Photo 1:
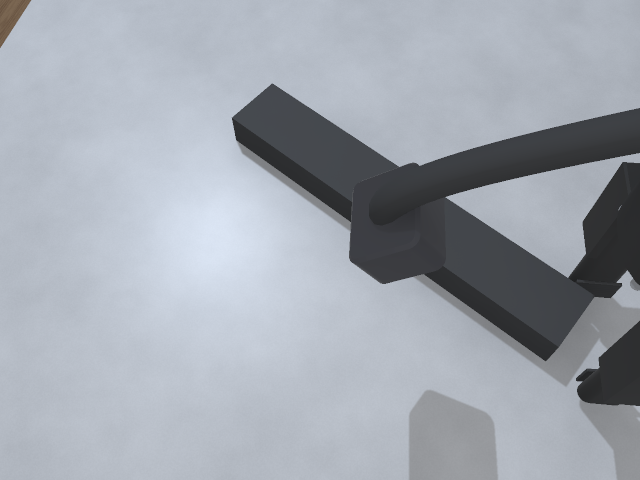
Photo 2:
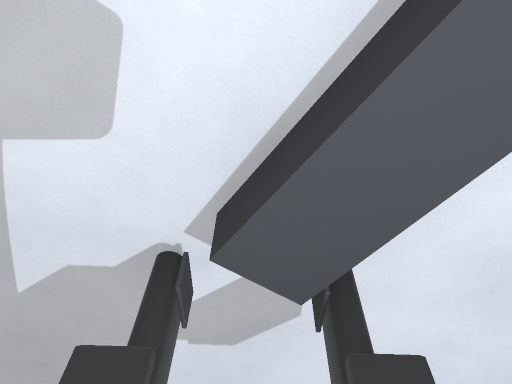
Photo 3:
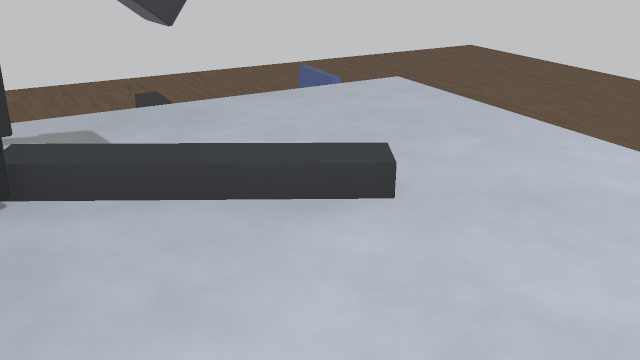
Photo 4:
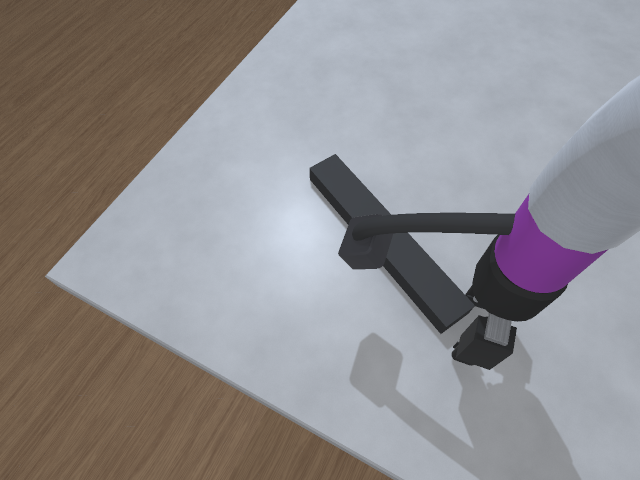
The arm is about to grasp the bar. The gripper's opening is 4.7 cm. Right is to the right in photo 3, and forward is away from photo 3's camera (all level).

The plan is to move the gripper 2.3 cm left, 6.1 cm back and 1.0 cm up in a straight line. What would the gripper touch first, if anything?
Nothing
